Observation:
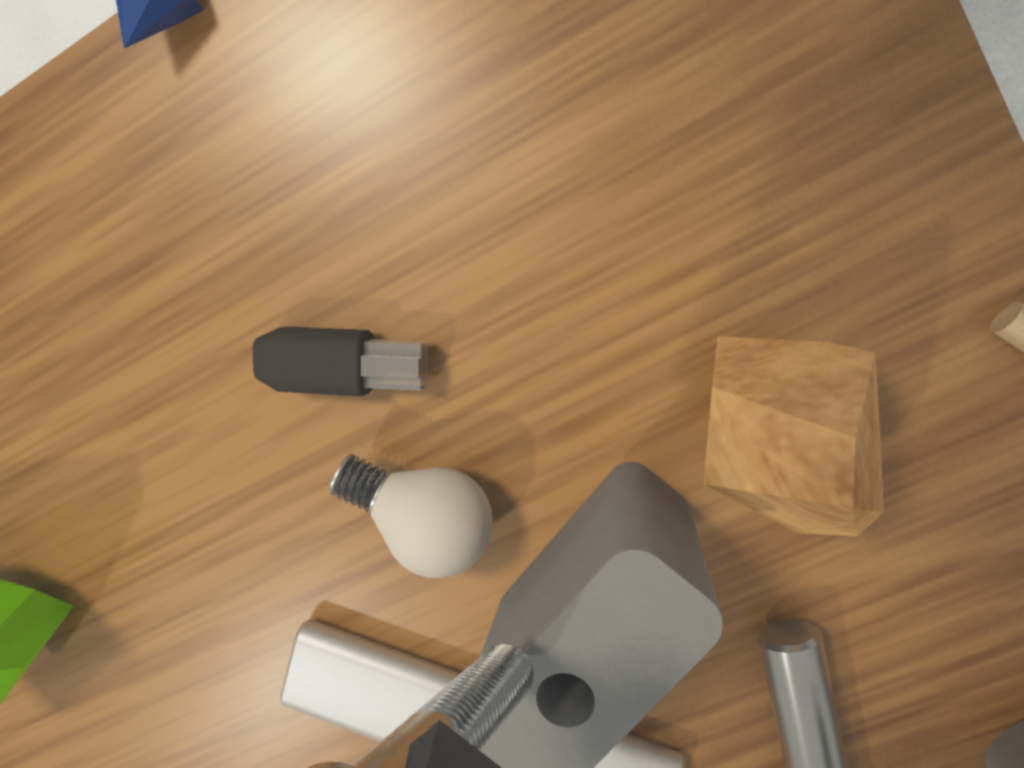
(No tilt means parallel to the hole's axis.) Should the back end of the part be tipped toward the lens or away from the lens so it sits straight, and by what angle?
Away from the lens, 12°
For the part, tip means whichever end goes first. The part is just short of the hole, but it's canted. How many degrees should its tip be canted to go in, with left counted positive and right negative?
+11°
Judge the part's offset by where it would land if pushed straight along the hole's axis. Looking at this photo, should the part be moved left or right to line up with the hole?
It should be moved right.
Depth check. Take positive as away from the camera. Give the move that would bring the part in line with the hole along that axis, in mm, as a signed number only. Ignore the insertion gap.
+6.4
